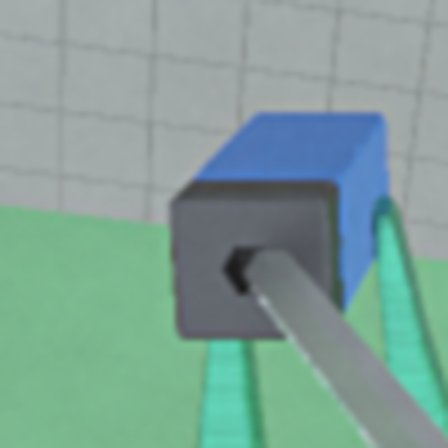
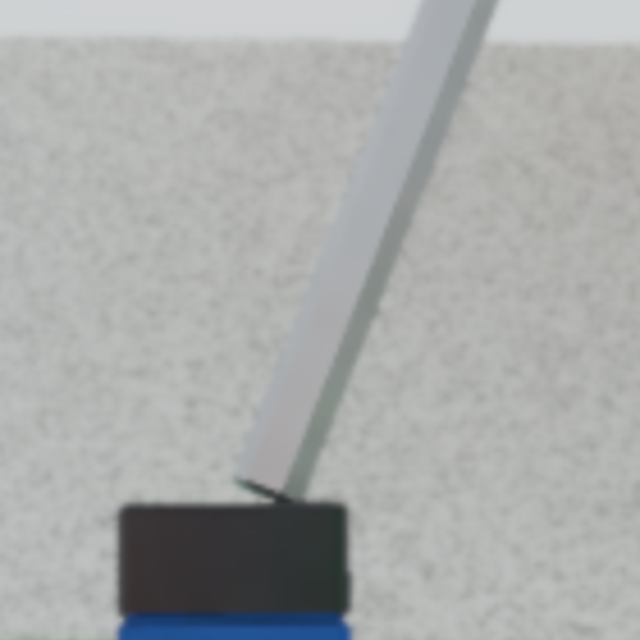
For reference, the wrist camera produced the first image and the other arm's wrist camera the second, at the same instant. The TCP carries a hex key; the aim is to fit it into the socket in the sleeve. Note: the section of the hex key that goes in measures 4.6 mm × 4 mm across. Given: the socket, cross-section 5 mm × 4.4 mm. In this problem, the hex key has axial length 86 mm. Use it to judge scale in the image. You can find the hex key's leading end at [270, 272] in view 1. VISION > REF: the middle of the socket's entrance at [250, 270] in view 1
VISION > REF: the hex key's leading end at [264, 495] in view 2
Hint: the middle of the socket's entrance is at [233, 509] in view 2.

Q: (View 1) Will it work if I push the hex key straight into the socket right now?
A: Not yet. Tilt the hex key's tail end 22° left, pivoting on its tip. Roll it 6° counterclockwise, as seen from its tail end. Shift the hex key 1.9 mm left. Then slide it straight in.
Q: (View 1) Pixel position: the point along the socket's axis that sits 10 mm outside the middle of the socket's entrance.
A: [225, 303]
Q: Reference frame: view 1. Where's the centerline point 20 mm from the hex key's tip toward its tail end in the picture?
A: [318, 331]
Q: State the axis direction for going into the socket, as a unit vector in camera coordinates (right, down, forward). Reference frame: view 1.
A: [-0.01, -0.24, 0.97]
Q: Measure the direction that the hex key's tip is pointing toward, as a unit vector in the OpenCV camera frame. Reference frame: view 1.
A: [-0.38, -0.19, 0.91]
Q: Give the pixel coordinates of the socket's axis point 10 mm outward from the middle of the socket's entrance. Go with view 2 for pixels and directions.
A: [232, 346]
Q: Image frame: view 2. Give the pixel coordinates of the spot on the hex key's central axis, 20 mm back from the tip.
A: [383, 195]
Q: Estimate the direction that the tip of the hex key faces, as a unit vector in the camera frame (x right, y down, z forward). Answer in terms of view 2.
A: [-0.37, 0.93, -0.09]
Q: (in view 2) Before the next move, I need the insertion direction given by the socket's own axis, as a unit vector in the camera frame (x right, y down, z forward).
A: [0.00, 1.00, -0.07]
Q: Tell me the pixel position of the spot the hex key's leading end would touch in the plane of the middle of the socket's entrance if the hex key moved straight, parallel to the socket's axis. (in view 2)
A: [264, 509]
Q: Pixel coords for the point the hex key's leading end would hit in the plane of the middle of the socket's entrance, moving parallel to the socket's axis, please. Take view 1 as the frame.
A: [272, 269]
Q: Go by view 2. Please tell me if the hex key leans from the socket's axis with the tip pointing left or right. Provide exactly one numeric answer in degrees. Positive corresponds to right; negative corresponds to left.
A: -22
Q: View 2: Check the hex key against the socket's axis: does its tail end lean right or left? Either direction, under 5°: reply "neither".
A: Right
